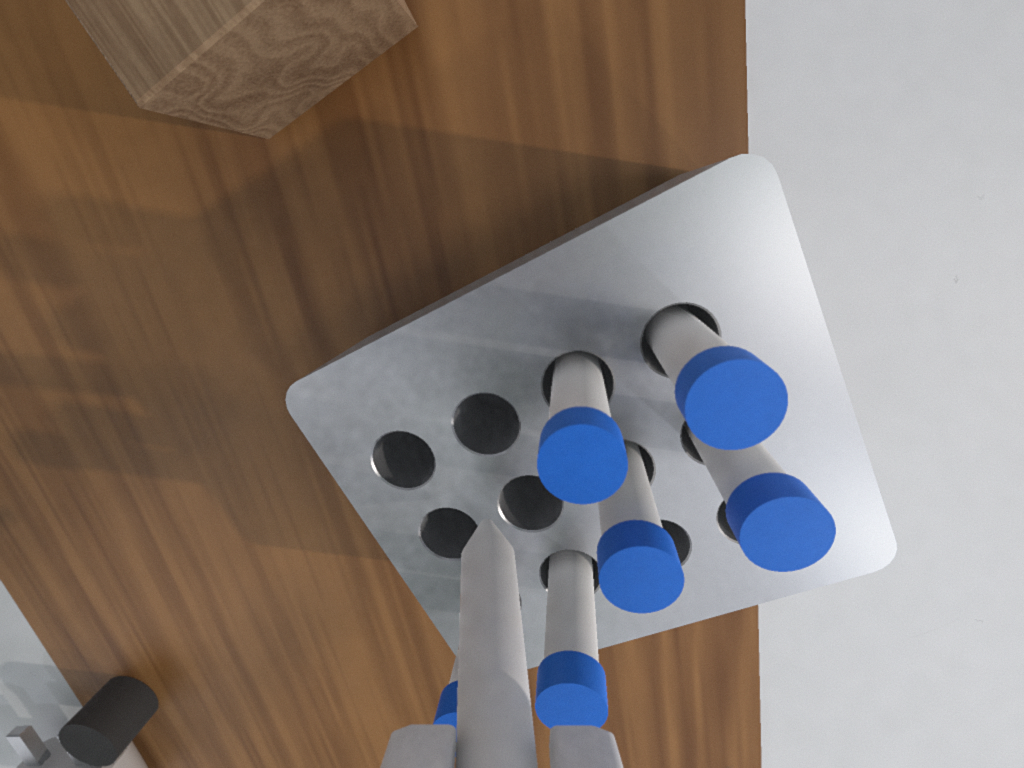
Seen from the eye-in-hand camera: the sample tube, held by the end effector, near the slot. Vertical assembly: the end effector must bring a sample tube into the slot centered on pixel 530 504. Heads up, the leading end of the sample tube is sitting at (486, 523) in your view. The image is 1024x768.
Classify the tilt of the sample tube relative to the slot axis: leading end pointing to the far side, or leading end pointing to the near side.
near side
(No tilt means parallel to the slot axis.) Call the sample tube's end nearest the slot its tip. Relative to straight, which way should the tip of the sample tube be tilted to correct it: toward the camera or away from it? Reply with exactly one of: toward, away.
away
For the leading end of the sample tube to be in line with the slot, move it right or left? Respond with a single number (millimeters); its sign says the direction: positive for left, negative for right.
-7.3
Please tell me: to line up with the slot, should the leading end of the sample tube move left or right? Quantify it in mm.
7.3 mm right
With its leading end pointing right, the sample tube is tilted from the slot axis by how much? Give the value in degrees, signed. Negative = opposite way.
-11
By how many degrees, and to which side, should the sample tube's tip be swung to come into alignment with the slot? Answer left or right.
11 degrees, right
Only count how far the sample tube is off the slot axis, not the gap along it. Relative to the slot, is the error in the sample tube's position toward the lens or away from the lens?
Away from the lens
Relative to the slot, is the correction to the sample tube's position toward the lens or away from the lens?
Toward the lens
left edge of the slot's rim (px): (499, 498)
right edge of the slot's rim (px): (561, 511)
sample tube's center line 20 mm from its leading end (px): (490, 619)
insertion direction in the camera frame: [0.11, -0.34, 0.93]
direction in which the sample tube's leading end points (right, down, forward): [-0.08, -0.43, 0.90]
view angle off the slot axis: 34 deg
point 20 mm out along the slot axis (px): (520, 580)
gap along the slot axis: 5.9 mm
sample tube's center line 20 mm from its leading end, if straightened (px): (464, 609)
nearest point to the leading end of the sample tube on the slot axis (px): (527, 523)
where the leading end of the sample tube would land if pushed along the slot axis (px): (491, 504)
